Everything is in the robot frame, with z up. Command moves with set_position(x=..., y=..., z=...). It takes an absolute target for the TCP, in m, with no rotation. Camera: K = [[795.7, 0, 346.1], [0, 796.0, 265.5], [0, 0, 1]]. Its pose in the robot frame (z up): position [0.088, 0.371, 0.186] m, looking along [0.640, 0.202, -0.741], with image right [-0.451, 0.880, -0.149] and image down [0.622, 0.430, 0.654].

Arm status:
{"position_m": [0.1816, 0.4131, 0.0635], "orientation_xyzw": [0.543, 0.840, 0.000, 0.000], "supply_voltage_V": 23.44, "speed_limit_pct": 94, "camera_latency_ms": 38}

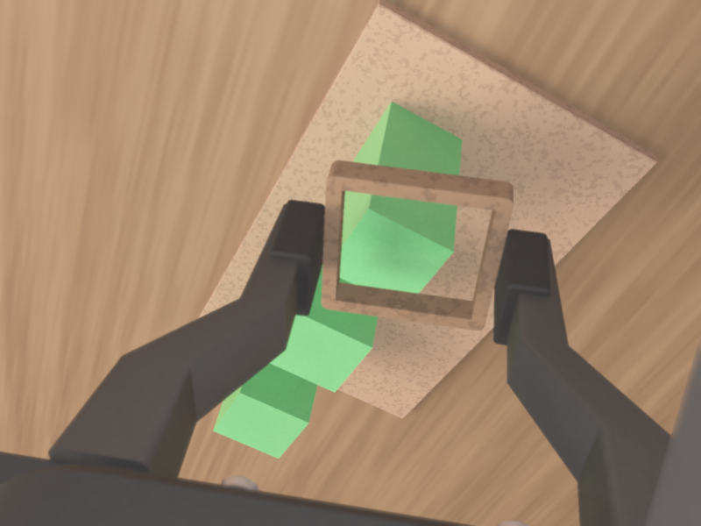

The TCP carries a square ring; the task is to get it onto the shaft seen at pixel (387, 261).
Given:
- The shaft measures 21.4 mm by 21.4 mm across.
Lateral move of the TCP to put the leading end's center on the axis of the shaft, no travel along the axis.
set_position(x=0.1965, y=0.4145, z=0.0635)
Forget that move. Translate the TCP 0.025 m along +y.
set_position(x=0.1816, y=0.4381, z=0.0635)
